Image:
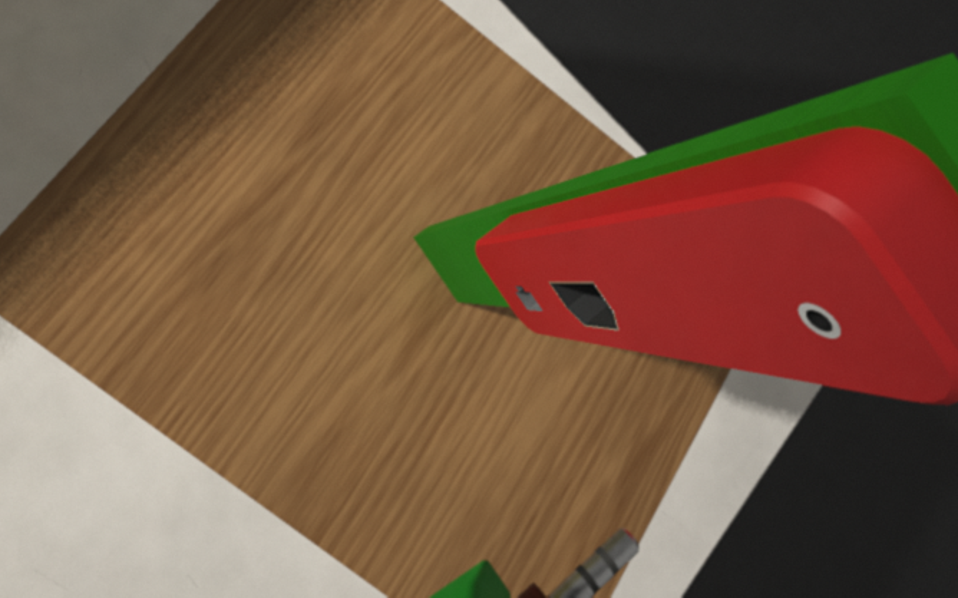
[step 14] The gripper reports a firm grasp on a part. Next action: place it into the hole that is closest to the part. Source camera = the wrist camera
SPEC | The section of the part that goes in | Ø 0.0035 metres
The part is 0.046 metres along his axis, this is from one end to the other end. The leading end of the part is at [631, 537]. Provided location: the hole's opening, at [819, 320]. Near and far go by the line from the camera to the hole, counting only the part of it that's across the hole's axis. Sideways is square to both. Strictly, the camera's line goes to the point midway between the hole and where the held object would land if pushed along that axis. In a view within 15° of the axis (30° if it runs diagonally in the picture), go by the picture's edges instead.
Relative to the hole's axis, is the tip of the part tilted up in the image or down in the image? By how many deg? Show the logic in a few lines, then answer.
Tip at [631, 537]
10 mm back along its center line: [576, 589]
If it were straight, that would be at [577, 590]
The difference has a component of 1.6 px up in the image
At about 9.2 px/mm, that's 1.6 / 9.2 = 0.2 mm
Its back end leans asin(0.2 / 10) = 1° that way, so its tip points down in the image
Answer: Down, 1°
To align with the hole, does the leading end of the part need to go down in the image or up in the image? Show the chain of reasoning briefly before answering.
Tip at [631, 537], hole at [819, 320]
Gap along the axis ≈ 43.3 mm
Pushed straight in, it lands at [831, 339]
Its miss has a component of 22.1 px down in the image
Scale that way ≈ 7.81 px/mm
Offset = 22.1 / 7.81 = 2.8 mm
Answer: Up
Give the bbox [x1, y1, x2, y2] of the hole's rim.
[805, 309, 832, 331]
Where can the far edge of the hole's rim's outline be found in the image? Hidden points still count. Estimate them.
[814, 325]
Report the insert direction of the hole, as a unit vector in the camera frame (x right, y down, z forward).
[0.80, -0.54, 0.27]
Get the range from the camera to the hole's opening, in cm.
12.1 cm
